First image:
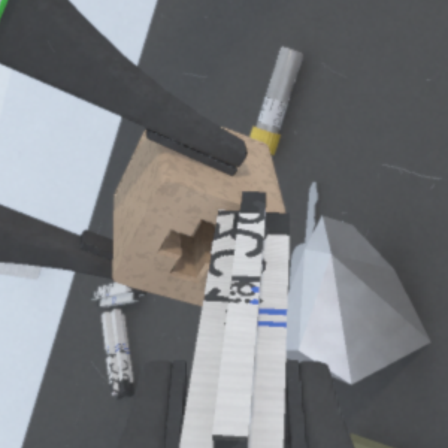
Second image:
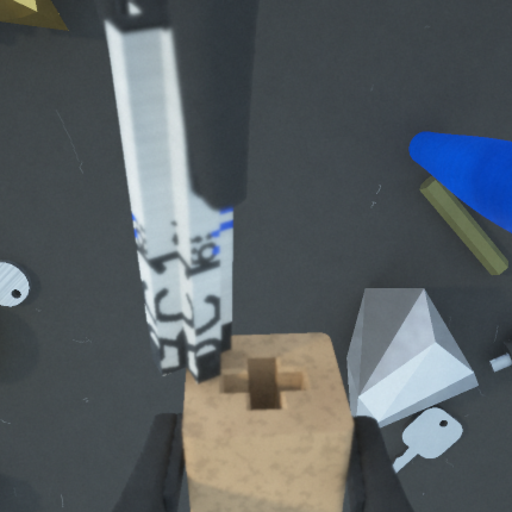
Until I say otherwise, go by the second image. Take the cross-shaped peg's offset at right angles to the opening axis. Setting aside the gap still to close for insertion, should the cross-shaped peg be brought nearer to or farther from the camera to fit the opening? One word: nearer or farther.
nearer

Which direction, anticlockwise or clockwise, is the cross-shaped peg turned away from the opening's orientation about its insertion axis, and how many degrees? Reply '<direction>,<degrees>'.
anticlockwise,27

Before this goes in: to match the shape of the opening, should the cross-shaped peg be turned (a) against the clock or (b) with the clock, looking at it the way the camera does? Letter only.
b

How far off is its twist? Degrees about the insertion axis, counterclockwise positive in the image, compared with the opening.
+27

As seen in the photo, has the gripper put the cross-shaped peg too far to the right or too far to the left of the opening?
It has put it too far to the left.

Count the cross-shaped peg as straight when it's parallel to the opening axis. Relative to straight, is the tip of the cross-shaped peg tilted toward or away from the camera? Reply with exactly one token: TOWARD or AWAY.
AWAY

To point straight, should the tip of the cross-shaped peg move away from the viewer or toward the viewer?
toward
